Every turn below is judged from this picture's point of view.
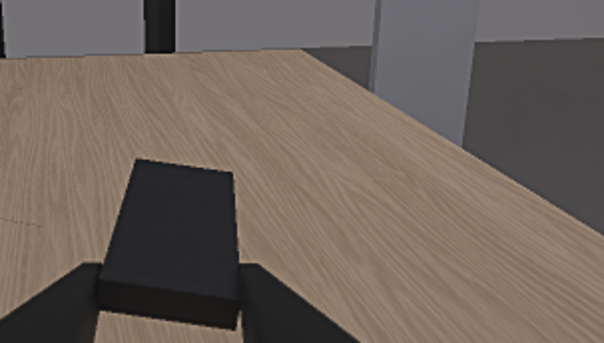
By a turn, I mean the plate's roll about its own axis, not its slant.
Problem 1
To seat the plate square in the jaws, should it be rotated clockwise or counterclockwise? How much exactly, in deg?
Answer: Counterclockwise, 8 degrees
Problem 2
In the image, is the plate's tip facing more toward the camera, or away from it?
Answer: Away
